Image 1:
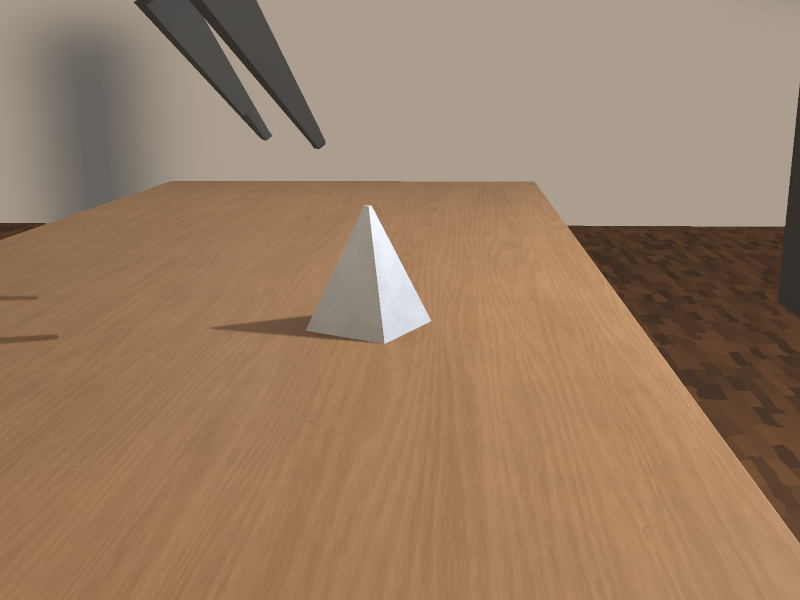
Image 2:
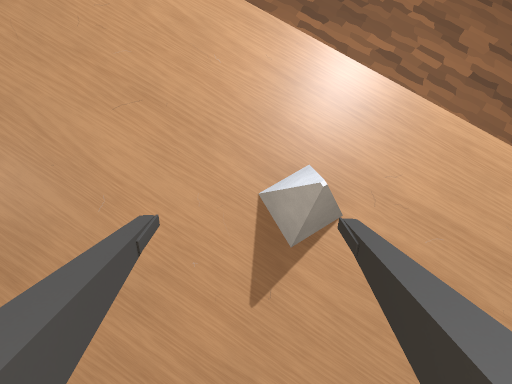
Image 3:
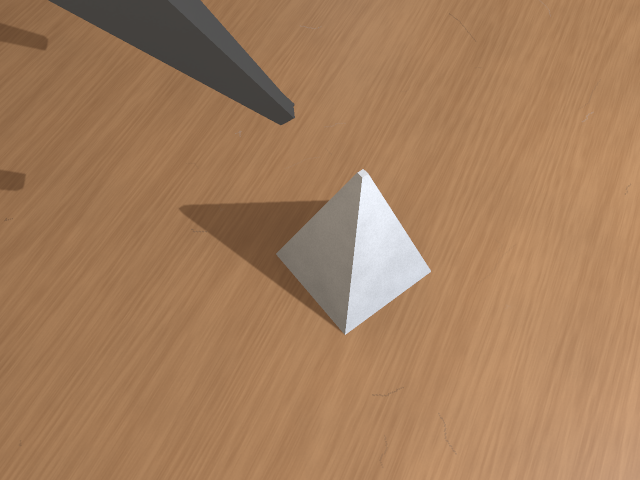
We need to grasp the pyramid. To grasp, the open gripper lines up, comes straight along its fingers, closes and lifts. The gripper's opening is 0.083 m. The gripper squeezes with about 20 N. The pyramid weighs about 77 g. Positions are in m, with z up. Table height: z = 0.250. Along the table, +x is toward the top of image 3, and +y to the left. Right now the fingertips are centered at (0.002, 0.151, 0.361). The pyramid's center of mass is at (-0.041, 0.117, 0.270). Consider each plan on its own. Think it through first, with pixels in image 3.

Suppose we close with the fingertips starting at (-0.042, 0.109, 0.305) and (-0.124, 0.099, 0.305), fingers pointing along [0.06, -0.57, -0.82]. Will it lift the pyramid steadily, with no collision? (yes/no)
Open fingertips: (379, 202) and (416, 386)
Their height above the table: 0.055 m
Way in: a finger hits the pyramid at (357, 173).
Answer: no

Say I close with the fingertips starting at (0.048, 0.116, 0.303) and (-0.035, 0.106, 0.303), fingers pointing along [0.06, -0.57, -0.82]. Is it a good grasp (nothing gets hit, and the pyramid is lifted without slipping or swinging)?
Open fingertips: (357, 61) and (383, 191)
Their height above the table: 0.053 m
Way in: a finger hits the pyramid at (357, 173).
Answer: No

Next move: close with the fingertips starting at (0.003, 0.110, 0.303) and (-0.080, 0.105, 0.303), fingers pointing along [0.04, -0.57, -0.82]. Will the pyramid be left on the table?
Open fingertips: (371, 127) and (393, 281)
Their height above the table: 0.053 m
Way in: clear.
The fingers overlap it by 0.024 m from their tips.
They meet a corner or a slope.
That's too steep for friction to hold.
Answer: Yes

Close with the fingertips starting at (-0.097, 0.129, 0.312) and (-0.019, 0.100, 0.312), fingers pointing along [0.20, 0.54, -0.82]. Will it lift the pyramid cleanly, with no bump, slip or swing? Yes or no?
Open fingertips: (336, 310) and (398, 152)
Their height above the table: 0.062 m
Way in: clear.
The fingers overlap it by 0.001 m from their tips.
They only catch its edge, so the first finger pushes it aside.
Answer: No
